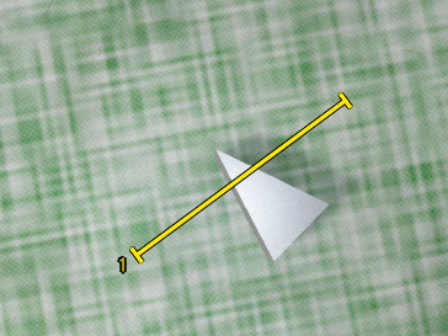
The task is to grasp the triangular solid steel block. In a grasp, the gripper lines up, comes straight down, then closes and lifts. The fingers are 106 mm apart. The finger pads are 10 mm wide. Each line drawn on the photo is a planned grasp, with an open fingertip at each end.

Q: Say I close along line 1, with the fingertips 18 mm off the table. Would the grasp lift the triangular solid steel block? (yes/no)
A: yes
